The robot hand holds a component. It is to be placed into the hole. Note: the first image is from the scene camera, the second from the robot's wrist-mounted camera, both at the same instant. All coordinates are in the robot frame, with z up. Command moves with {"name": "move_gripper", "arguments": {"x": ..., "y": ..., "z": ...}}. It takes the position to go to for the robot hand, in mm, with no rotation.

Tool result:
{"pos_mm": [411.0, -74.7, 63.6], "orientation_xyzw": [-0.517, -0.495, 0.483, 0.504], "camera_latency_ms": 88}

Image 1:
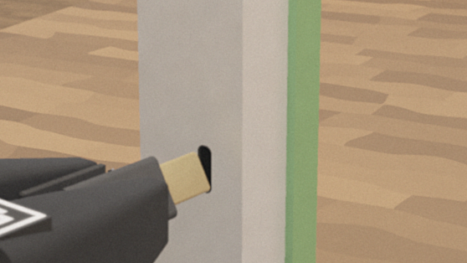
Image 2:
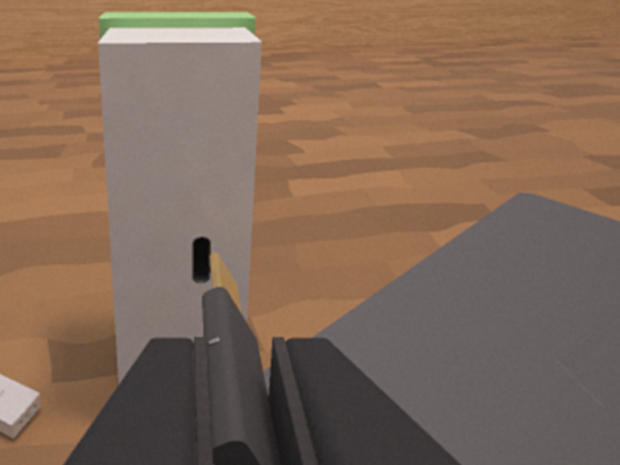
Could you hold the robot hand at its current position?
{"name": "move_gripper", "arguments": {"x": 411.0, "y": -74.7, "z": 63.6}}
